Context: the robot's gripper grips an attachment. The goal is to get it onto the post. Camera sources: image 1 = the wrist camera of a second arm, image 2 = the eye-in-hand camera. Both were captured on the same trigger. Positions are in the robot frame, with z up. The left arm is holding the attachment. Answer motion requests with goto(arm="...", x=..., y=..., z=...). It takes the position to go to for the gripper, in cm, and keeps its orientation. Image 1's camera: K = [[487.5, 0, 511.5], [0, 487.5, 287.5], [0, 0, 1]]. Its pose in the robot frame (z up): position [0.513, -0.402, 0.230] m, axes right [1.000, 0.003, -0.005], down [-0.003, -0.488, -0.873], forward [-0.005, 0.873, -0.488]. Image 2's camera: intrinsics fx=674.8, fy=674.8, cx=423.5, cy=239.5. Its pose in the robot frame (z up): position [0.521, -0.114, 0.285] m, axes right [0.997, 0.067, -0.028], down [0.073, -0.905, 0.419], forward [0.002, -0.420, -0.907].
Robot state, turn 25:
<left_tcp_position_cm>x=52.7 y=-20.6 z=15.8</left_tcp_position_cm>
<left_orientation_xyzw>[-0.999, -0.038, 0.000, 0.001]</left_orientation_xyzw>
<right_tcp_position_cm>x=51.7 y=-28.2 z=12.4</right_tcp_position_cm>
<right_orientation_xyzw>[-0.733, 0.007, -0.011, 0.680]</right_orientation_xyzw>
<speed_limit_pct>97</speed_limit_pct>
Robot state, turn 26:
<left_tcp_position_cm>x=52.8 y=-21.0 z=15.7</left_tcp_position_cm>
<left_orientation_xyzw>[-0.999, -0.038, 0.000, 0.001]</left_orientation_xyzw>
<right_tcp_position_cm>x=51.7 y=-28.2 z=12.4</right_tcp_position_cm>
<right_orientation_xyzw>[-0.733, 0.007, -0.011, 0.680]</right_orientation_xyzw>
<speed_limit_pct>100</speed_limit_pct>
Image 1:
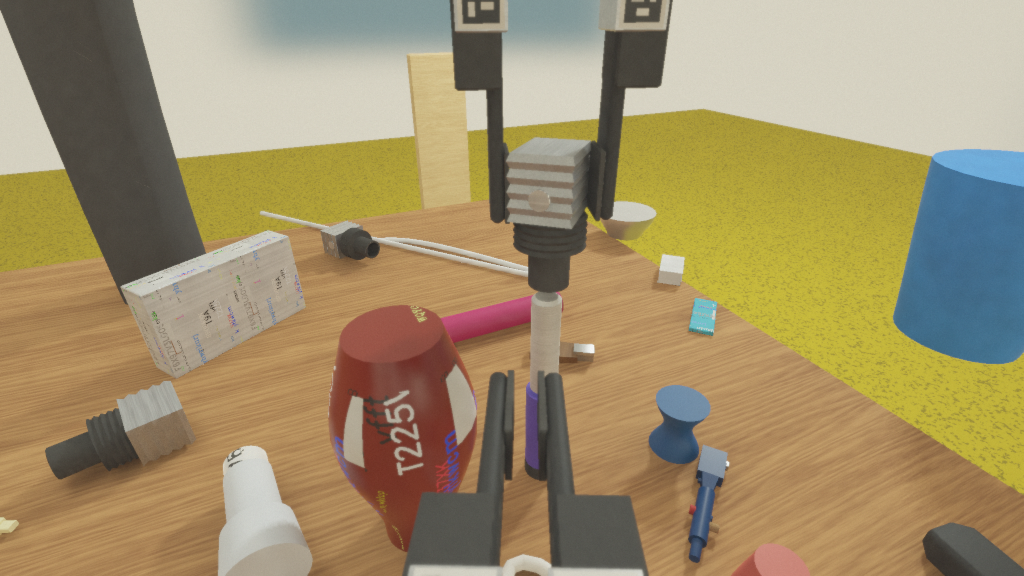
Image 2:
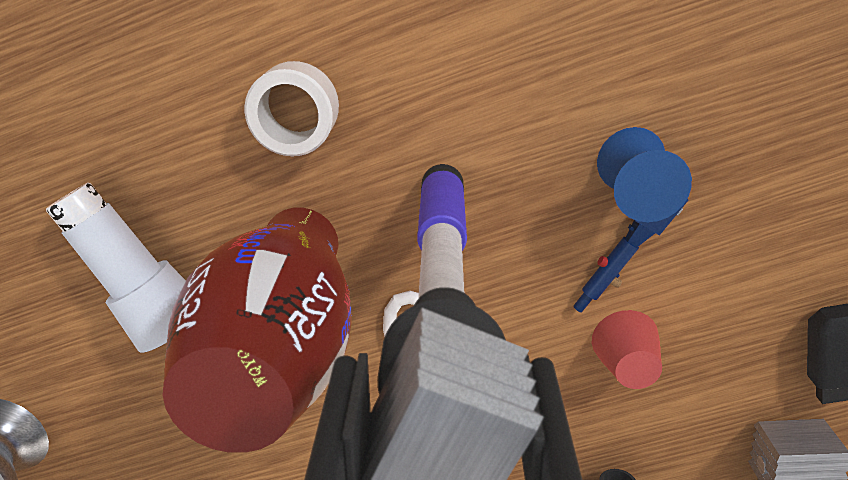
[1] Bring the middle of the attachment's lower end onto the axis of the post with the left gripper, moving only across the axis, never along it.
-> goto(arm="left", x=52.7, y=-21.3, z=15.7)
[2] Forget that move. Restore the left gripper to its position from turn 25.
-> goto(arm="left", x=52.7, y=-20.6, z=15.8)
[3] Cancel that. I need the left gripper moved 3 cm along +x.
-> goto(arm="left", x=55.8, y=-21.0, z=15.7)
